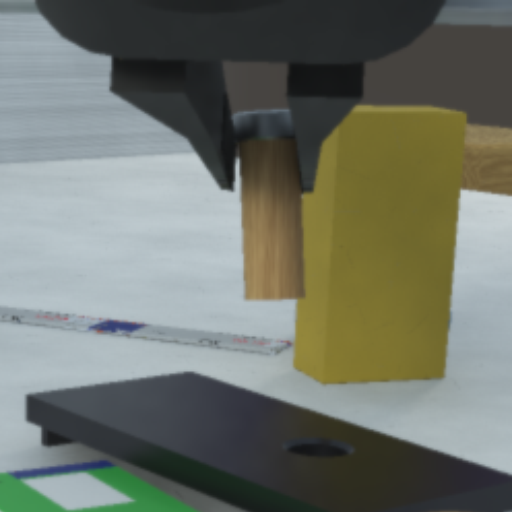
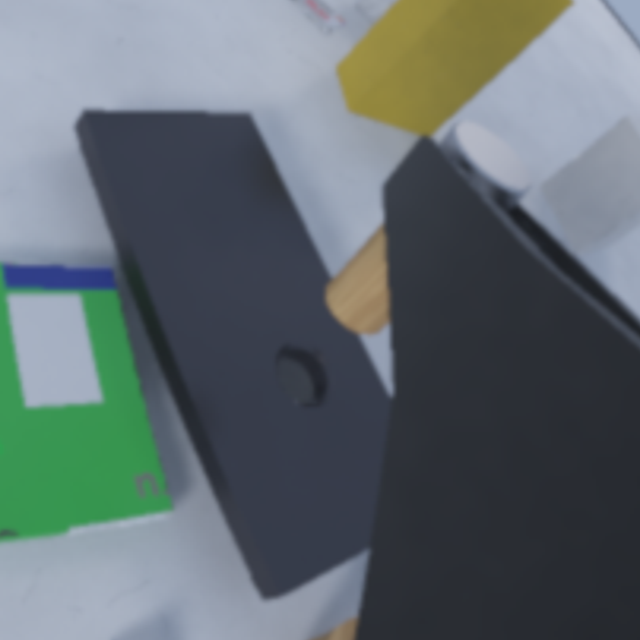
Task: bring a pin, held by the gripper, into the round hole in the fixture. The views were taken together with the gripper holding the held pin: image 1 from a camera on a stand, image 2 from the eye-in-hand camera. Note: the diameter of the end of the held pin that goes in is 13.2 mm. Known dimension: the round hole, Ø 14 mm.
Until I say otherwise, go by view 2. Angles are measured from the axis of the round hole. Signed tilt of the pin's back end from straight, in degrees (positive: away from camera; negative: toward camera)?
+3.4°
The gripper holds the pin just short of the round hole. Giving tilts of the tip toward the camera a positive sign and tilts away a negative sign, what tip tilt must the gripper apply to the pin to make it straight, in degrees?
-3.4°
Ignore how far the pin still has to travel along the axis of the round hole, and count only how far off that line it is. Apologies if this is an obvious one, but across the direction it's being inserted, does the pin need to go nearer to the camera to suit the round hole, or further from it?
further
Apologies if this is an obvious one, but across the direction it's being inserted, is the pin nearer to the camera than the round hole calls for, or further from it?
nearer
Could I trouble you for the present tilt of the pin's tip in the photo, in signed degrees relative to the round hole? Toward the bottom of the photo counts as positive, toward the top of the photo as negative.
+8.9°
